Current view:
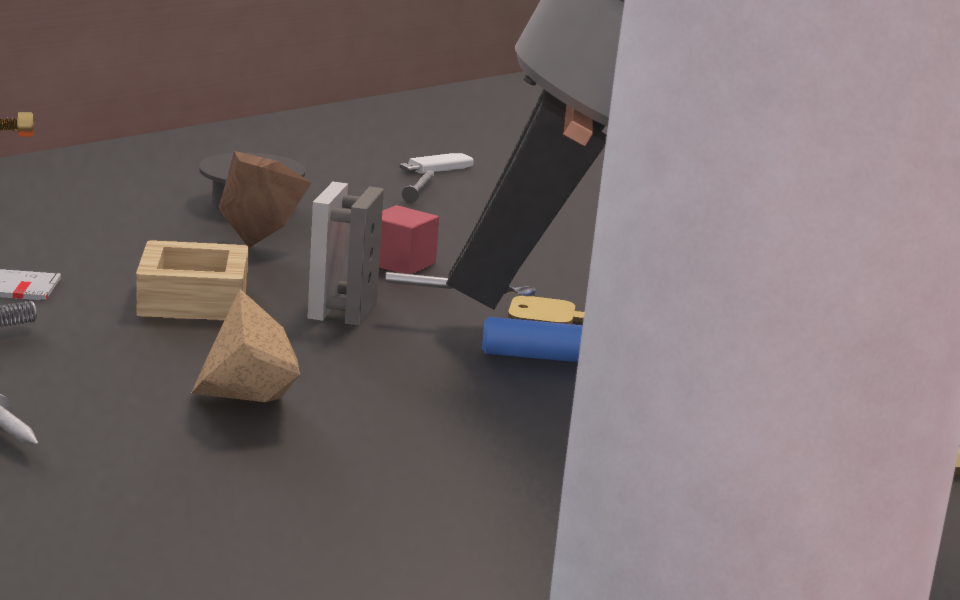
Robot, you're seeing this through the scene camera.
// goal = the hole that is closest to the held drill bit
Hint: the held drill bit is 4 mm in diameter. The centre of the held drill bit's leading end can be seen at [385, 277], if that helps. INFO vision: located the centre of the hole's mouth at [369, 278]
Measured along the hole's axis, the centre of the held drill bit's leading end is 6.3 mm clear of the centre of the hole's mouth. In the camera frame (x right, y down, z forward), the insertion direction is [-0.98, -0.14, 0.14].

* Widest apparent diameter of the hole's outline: 13 px
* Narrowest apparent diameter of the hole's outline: 3 px
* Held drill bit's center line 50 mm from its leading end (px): [516, 290]
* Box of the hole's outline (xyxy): [368, 271, 371, 284]
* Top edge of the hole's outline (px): [370, 271]
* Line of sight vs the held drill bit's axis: 84.3°
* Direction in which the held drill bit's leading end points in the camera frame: [-0.99, -0.10, 0.04]
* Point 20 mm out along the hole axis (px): [421, 285]
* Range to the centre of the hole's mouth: 62.5 cm
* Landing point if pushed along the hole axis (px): [369, 274]

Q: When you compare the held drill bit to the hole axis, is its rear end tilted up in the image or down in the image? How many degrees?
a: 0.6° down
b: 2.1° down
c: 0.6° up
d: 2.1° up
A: d

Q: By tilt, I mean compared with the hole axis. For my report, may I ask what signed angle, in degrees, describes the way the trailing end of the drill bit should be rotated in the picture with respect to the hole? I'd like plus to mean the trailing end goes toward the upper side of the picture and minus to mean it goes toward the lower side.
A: -2.1°

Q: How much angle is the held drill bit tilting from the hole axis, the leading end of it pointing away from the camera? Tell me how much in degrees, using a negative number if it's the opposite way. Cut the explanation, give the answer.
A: -5.6
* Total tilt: 6.0°
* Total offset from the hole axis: 2.3 mm
